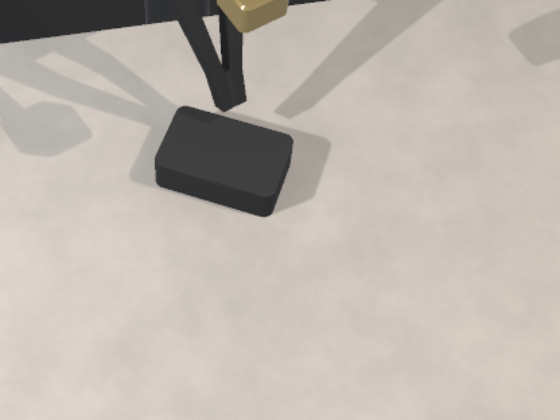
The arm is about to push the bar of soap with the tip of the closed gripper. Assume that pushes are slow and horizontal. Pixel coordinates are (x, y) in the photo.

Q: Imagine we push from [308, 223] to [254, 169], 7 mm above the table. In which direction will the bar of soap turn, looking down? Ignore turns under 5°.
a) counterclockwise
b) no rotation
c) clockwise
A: a
